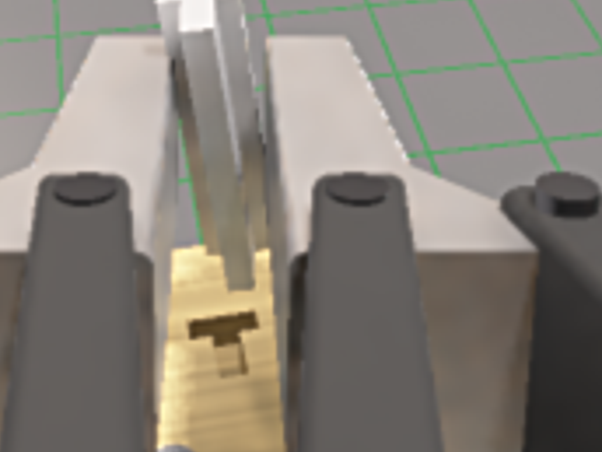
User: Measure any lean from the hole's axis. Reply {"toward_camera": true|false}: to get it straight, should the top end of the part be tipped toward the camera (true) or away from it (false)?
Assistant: {"toward_camera": true}

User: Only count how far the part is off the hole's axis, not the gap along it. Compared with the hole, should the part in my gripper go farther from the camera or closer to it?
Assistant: It should go closer to the camera.

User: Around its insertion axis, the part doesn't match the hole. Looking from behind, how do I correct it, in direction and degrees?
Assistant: Counter-clockwise by 10.8°

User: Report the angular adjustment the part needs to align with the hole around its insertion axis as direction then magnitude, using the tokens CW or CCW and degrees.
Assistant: CCW 10.8

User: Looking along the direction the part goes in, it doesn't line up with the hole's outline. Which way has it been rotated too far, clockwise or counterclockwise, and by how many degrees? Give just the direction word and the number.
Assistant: clockwise 10.8

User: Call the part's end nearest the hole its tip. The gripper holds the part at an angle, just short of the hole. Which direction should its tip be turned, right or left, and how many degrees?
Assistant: Left, 7.8 degrees

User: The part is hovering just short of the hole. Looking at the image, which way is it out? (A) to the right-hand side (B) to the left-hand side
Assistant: A
